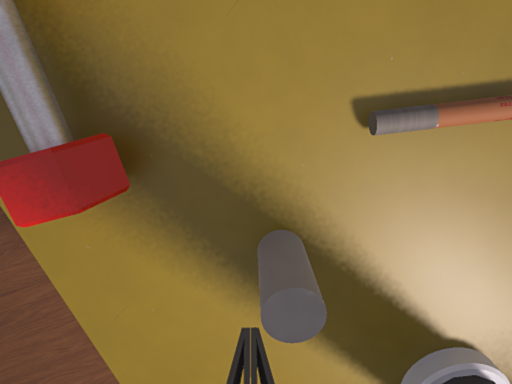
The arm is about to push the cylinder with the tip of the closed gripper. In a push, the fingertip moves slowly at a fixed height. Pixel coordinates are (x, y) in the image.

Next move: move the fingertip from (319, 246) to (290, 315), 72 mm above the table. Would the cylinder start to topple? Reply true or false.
true
